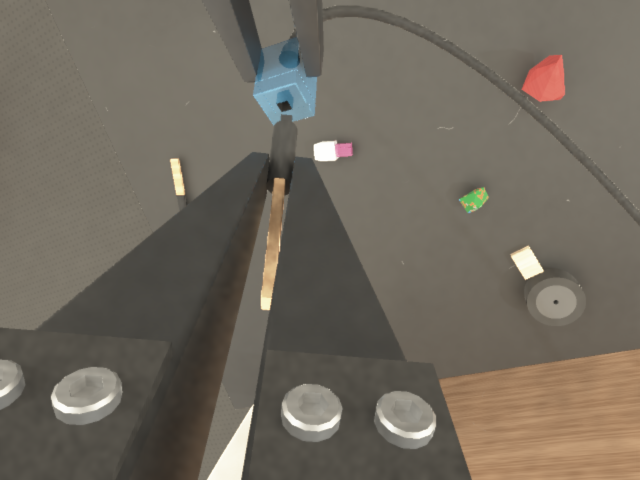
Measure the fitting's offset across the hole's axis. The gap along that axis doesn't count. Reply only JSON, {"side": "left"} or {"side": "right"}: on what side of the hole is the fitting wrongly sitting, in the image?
{"side": "right"}
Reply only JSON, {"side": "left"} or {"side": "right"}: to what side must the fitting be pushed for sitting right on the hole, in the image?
{"side": "left"}
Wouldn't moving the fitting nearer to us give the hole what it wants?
Yes
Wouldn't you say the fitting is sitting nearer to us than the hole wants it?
No
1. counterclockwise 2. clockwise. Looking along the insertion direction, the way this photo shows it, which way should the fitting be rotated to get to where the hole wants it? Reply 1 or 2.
1
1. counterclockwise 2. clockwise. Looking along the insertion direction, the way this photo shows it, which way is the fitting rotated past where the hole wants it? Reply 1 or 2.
2
